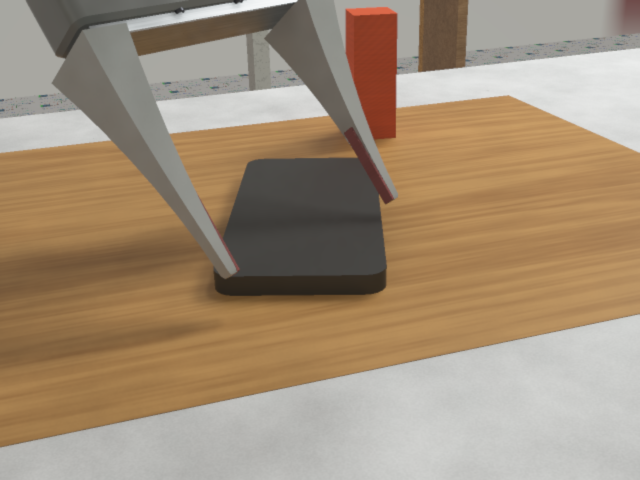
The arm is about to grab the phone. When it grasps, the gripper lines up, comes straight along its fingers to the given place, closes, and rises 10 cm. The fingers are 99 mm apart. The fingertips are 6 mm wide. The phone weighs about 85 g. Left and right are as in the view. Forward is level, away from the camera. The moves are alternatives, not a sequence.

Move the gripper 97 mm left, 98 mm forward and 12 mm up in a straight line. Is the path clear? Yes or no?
Yes

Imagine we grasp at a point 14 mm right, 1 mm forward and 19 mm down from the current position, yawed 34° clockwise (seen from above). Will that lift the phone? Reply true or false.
false

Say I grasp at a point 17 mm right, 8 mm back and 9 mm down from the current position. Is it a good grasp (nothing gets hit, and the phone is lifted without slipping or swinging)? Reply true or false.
false

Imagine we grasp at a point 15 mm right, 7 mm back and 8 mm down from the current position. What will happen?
It slips out of the fingers as they lift.

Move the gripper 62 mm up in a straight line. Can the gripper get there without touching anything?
Yes

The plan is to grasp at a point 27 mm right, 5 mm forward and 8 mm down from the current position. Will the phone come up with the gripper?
No.

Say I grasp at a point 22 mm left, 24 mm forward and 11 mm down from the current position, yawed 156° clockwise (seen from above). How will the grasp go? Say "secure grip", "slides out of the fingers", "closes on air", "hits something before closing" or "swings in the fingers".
hits something before closing

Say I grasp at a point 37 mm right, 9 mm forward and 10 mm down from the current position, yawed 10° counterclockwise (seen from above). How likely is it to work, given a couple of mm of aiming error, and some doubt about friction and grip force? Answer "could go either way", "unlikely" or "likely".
unlikely

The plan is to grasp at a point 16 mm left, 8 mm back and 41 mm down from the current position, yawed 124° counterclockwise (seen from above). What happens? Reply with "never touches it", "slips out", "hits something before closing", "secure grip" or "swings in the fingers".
hits something before closing

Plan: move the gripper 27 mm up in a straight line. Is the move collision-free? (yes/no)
yes
